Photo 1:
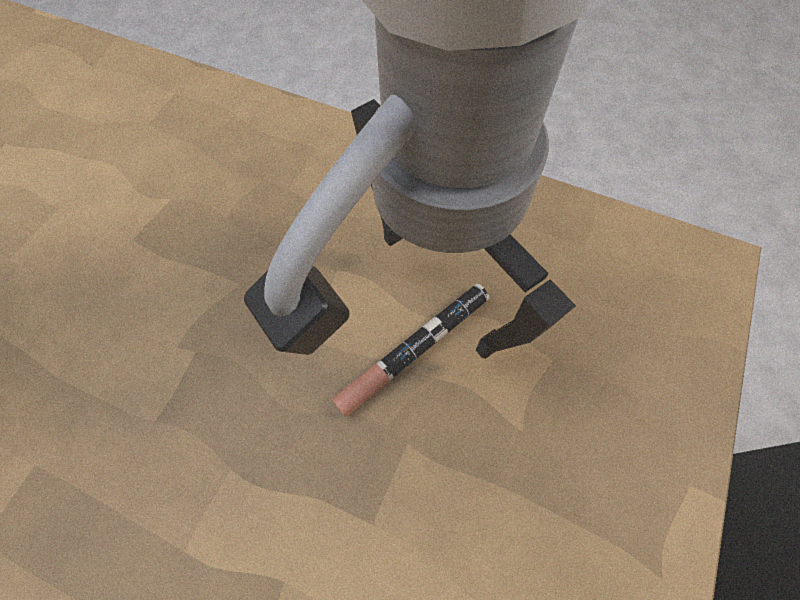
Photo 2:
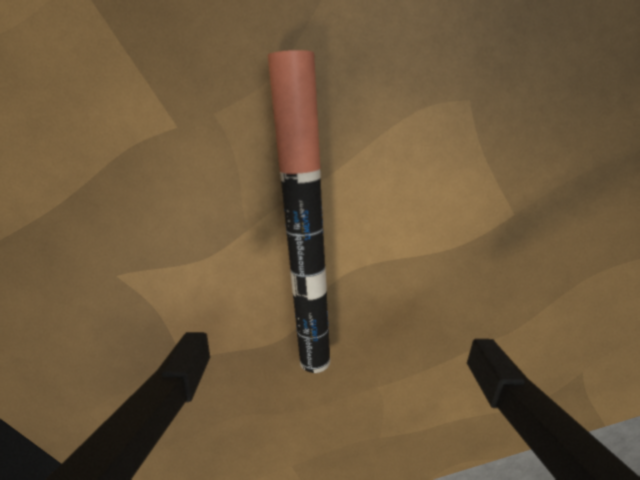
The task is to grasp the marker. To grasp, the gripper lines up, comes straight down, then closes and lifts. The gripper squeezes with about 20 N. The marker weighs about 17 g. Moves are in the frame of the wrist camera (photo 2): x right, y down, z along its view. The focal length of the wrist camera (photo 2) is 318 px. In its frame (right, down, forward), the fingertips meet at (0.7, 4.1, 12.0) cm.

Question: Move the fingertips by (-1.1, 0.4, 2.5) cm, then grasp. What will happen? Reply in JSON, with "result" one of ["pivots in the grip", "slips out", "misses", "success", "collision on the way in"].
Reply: {"result": "misses"}

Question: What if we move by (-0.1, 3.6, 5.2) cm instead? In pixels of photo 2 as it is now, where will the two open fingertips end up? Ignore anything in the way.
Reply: (240, 379) and (421, 383)

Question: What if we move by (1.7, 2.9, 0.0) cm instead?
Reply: (253, 423) and (512, 428)
